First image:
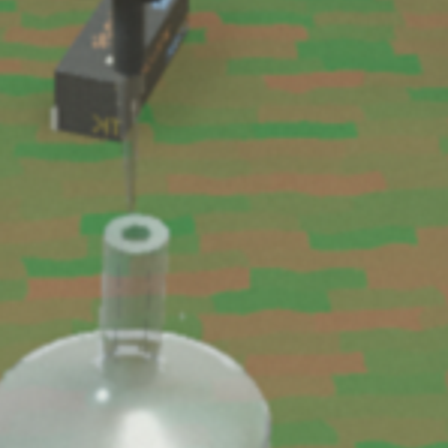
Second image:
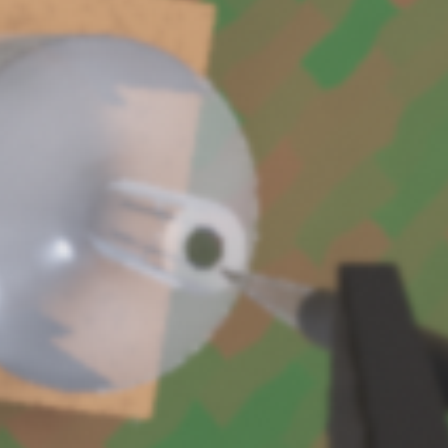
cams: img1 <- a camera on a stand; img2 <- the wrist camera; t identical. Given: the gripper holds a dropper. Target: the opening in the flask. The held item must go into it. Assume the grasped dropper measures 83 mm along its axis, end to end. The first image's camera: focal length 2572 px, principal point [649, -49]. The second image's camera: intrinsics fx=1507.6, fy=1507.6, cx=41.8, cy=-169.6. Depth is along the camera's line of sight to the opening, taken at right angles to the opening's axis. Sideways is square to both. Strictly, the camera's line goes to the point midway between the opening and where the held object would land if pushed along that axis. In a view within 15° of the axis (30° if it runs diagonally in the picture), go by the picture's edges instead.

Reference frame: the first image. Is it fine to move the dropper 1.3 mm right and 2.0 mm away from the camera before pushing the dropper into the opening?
Not yet. Swing the dropper's back end 3° right and 2° toward the camera, pivoting on its tip. Then make that move, and push it straight in.
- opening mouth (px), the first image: [136, 233]
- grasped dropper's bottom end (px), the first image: [131, 213]
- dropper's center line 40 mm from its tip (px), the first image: [128, 44]
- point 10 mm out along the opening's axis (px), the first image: [138, 194]
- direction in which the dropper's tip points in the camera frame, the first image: [-0.08, 0.89, 0.45]
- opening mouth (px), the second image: [204, 248]
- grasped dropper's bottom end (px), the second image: [223, 271]
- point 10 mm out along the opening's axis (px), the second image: [232, 257]
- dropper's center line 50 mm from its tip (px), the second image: [377, 341]
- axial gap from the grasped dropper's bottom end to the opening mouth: 6.4 mm
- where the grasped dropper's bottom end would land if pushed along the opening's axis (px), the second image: [205, 265]
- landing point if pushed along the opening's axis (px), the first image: [129, 239]

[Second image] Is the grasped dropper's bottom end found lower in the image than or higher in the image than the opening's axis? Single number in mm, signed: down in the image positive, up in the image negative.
+2.2

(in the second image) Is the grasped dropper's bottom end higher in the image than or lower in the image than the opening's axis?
lower
